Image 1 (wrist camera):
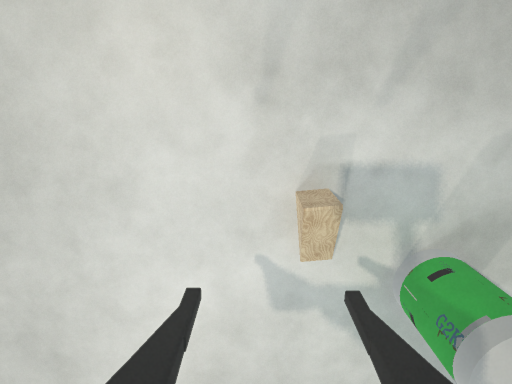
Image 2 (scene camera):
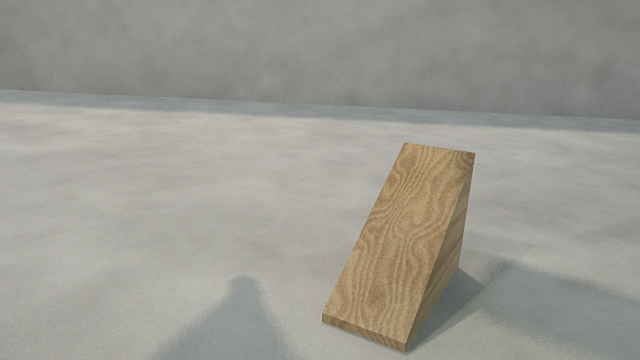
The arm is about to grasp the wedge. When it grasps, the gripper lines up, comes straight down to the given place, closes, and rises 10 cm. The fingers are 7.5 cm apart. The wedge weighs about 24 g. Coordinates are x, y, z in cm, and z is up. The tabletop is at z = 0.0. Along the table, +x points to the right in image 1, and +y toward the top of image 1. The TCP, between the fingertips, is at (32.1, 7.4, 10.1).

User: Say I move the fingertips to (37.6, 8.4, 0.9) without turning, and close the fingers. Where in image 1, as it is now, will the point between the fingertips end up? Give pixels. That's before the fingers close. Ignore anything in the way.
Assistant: (336, 218)

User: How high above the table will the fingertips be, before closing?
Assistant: 0.9 cm

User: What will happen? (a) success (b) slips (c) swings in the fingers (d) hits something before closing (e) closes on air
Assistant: a
